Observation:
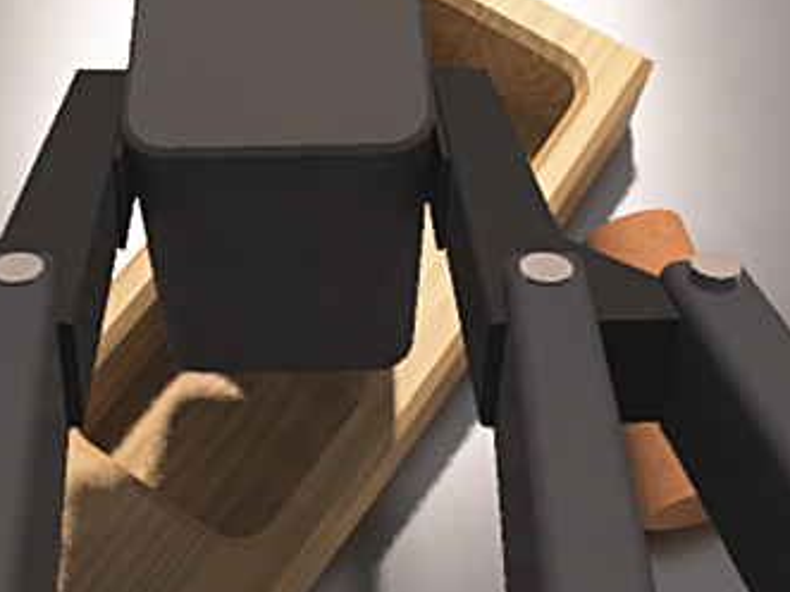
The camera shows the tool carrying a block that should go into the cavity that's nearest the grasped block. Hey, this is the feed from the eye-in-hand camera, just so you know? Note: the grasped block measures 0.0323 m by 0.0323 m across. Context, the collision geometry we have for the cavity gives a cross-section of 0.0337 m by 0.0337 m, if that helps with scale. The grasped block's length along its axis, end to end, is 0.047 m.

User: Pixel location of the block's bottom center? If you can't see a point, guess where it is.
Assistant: (290, 270)
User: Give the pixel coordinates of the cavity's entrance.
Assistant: (220, 389)
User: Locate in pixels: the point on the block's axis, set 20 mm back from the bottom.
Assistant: (285, 183)
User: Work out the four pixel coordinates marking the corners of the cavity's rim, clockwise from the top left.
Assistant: (196, 242), (386, 363), (247, 551), (53, 413)
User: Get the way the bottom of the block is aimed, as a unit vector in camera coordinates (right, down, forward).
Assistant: [0.03, 0.63, 0.78]
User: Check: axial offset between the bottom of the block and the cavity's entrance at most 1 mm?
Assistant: No
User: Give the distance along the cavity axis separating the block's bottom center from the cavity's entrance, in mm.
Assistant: 14.4
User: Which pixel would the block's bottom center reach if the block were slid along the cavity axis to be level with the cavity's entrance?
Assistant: (289, 314)
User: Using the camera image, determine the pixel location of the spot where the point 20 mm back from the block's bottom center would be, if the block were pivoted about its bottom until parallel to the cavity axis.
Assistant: (292, 197)
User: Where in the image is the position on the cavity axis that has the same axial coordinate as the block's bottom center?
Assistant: (216, 350)
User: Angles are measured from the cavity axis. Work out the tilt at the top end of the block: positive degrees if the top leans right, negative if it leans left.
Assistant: -2°
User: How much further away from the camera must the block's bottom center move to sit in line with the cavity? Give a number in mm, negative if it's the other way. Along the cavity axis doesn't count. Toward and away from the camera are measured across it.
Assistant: -11.5
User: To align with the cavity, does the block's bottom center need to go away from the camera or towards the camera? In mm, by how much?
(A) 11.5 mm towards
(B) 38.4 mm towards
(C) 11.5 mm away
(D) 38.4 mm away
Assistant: A
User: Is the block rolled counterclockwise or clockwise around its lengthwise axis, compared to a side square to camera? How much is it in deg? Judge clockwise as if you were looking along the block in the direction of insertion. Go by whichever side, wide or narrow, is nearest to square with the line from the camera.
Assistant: 3° clockwise
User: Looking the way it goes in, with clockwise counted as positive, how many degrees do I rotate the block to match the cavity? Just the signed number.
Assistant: +35
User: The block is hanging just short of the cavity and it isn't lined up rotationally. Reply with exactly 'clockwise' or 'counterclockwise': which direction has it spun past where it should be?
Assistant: counterclockwise
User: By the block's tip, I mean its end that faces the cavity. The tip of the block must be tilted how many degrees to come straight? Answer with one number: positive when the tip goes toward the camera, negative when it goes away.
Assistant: -6°
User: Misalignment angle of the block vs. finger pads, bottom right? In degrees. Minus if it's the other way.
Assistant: 2
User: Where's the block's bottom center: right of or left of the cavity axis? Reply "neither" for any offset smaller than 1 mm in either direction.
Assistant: Right
